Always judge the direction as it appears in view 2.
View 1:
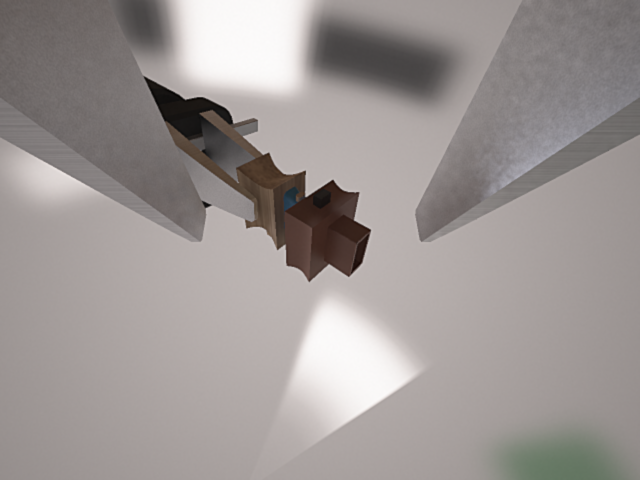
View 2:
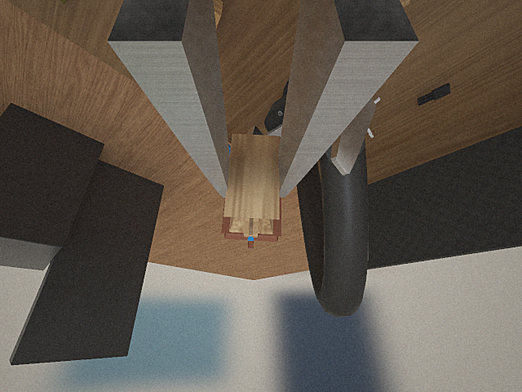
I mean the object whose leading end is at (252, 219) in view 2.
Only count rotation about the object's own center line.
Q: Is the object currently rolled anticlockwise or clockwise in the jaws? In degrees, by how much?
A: 3 degrees clockwise
